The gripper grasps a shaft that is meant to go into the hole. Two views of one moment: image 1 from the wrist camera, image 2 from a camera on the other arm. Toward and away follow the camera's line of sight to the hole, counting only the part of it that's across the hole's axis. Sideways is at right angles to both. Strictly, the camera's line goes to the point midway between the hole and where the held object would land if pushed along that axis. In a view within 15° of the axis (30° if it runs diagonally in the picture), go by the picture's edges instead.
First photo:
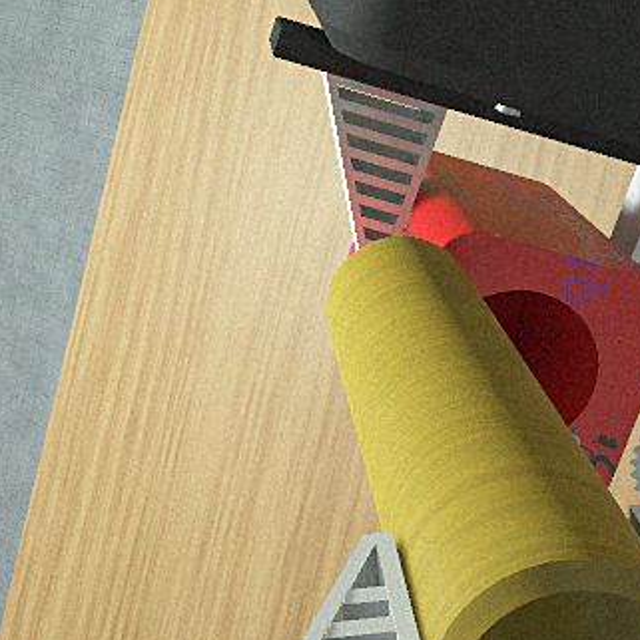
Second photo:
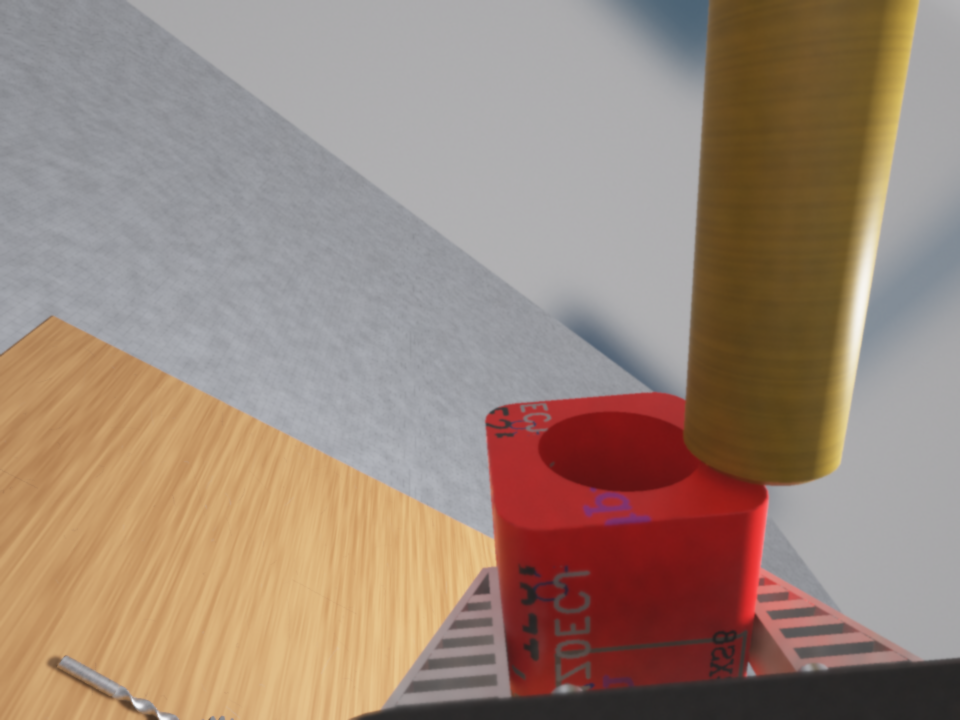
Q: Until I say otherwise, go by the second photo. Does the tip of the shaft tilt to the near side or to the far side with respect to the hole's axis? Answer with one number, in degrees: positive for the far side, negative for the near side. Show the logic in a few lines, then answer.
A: Tip at (757, 452)
50 mm back along its center line: (786, 188)
If it were straight, that would be at (786, 188)
The difference has a component of 0.0 px to the far side
At about 0.94 px/mm, that's 0.0 / 0.94 = 0.0 mm
Its rear end leans asin(0.0 / 50) = 0° that way
Answer: 0
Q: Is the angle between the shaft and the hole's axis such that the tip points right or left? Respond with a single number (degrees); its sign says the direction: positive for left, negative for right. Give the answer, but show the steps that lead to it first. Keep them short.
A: Tip at (757, 452)
50 mm back along its center line: (786, 188)
If it were straight, that would be at (786, 188)
The difference has a component of 0.0 px right
At about 6.8 px/mm, that's 0.0 / 6.8 = 0.0 mm
Its rear end leans asin(0.0 / 50) = 0° that way
Answer: 0
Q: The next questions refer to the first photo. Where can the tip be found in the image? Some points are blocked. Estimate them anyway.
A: (397, 302)
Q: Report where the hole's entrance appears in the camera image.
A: (514, 370)
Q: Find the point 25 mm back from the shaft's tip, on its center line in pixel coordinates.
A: (422, 357)
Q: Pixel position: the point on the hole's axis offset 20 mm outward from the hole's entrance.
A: (544, 419)
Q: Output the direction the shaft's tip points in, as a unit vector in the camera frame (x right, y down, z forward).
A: [-0.03, -0.21, 0.98]
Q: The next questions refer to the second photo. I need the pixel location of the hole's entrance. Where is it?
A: (616, 446)
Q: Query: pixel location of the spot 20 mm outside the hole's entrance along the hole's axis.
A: (618, 356)
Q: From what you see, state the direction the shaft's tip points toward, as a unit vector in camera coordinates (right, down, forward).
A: [0.07, 0.94, 0.34]
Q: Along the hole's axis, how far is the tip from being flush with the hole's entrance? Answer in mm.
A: 0.2 mm
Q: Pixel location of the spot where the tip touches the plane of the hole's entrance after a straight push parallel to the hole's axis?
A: (757, 452)
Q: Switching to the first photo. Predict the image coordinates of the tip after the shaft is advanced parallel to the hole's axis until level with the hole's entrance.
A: (397, 302)
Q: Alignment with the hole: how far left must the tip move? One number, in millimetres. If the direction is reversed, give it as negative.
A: -13.2
